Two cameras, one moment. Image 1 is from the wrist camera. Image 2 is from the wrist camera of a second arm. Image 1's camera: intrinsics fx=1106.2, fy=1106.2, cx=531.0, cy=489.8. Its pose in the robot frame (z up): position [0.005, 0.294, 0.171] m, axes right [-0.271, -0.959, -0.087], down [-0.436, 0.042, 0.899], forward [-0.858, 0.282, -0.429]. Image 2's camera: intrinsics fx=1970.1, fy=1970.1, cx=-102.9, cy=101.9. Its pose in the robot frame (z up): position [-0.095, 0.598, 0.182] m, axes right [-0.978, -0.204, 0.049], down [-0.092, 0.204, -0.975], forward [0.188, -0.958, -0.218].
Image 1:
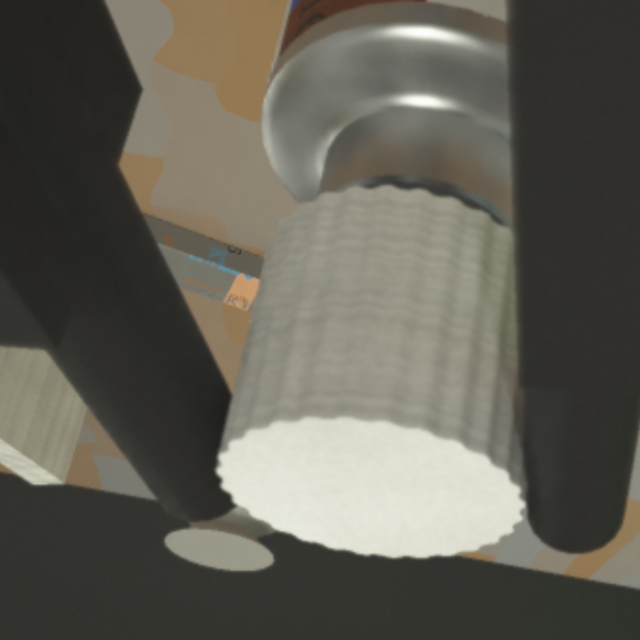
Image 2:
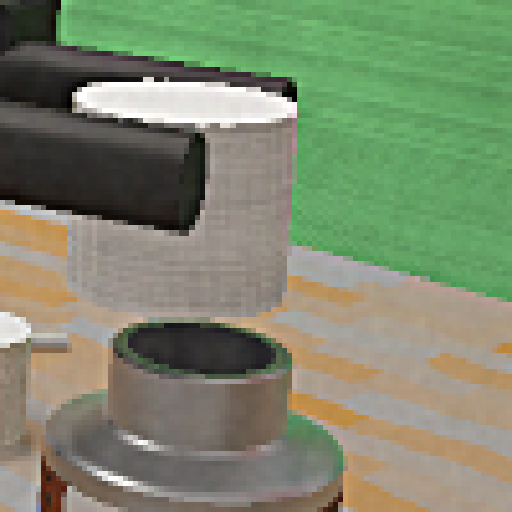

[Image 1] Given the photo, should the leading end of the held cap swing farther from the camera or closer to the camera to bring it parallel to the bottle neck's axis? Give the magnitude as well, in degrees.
1.6° closer
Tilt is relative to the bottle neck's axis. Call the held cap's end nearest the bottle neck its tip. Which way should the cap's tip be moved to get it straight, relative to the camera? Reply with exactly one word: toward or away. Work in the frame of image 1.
toward
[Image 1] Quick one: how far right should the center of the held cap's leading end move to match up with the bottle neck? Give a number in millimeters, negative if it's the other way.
1
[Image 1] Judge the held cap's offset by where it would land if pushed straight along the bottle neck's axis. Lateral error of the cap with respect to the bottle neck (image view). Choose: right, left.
Left
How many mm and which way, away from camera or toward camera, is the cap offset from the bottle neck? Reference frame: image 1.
5 mm toward the camera.
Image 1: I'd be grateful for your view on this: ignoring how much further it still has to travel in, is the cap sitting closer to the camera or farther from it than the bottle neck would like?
closer
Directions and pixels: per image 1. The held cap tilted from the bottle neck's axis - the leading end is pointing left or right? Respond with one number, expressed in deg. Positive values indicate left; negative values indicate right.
0.4
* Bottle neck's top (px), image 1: (418, 252)
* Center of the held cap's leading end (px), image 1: (406, 282)
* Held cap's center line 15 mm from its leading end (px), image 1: (387, 400)
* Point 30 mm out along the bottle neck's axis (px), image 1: (379, 487)
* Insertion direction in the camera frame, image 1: [0.09, -0.90, 0.43]
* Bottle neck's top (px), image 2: (201, 347)
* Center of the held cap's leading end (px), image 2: (173, 287)
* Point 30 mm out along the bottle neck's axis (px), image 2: (220, 132)
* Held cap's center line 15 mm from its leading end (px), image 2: (180, 180)
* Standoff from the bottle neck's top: 8 mm
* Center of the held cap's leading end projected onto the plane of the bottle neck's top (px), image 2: (169, 340)
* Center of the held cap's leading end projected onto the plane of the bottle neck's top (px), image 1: (415, 226)
